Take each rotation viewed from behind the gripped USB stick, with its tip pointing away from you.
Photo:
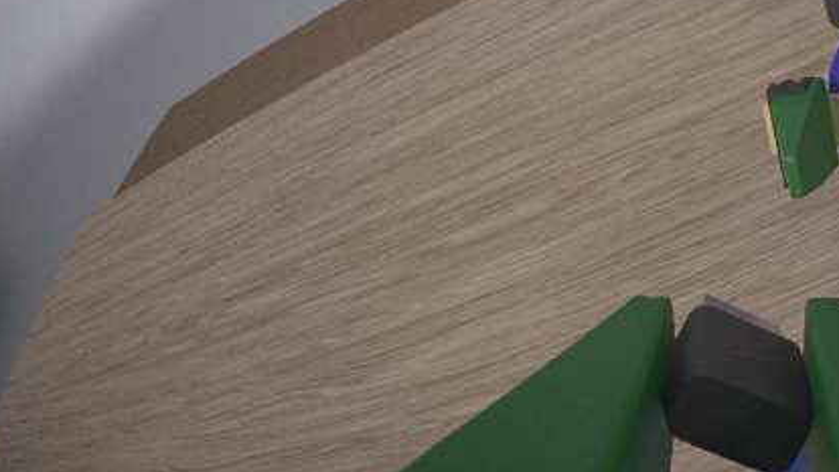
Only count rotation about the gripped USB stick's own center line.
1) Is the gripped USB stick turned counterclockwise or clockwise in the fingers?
Clockwise
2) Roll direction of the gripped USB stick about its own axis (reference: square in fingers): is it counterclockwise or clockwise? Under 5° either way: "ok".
Clockwise
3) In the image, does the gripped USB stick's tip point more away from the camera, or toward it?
Away
